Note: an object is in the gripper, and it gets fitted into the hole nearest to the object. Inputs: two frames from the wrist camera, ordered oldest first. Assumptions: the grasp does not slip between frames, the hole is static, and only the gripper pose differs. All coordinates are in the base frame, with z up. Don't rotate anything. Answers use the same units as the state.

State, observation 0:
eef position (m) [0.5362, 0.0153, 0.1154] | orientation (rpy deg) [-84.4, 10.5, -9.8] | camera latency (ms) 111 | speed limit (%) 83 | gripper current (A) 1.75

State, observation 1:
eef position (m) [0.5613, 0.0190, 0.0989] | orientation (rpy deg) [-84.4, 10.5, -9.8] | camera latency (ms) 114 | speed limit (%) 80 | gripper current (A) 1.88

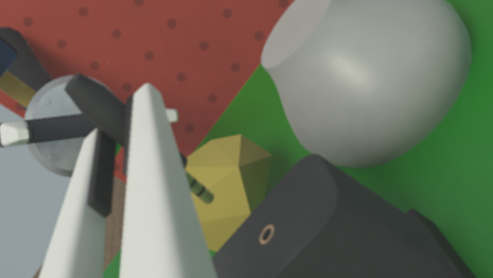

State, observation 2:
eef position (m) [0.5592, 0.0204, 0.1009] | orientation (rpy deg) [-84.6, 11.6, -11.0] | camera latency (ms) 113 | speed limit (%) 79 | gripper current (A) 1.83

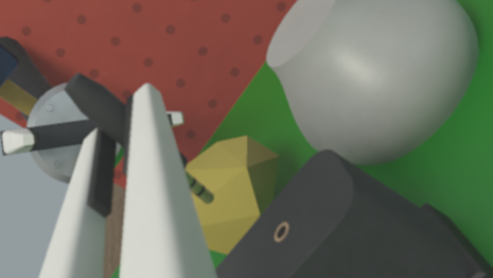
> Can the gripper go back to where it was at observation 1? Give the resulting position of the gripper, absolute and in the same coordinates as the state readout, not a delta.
[0.5613, 0.0190, 0.0989]
